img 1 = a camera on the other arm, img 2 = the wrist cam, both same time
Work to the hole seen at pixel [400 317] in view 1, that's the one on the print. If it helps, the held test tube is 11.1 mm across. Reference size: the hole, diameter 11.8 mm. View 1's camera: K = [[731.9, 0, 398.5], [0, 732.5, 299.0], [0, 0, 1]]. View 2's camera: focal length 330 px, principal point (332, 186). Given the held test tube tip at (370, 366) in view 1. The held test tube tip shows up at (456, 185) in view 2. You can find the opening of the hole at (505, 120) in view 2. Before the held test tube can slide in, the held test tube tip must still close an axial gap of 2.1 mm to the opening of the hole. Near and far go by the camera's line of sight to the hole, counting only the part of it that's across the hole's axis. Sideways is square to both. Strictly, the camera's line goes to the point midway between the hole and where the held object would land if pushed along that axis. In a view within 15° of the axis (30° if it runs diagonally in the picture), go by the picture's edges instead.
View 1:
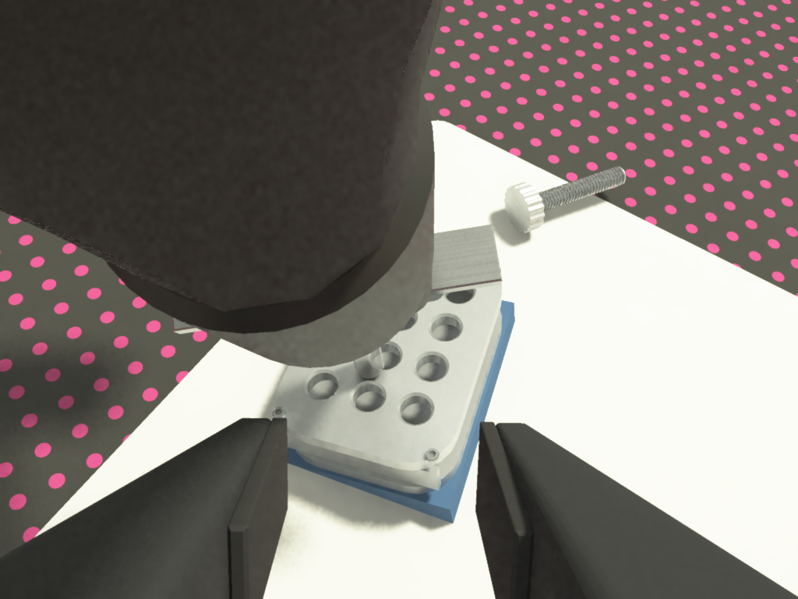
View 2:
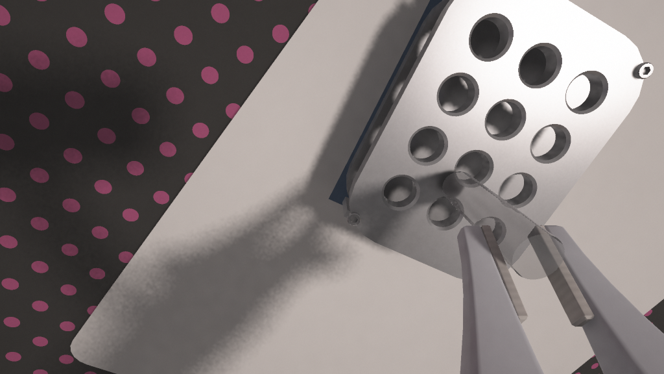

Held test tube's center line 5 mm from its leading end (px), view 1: (368, 359)
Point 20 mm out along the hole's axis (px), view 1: (395, 286)
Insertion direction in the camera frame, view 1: [0.11, 0.60, 0.79]
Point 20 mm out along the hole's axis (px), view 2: (542, 130)
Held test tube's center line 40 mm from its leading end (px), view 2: (519, 241)
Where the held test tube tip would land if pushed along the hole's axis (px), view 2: (454, 184)
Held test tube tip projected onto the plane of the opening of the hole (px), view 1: (370, 369)

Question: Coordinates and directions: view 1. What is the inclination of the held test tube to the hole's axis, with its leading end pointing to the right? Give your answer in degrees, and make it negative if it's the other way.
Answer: 0

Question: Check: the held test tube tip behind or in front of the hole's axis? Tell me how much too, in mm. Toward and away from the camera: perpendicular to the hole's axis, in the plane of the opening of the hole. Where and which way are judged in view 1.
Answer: In front, 21.2 mm
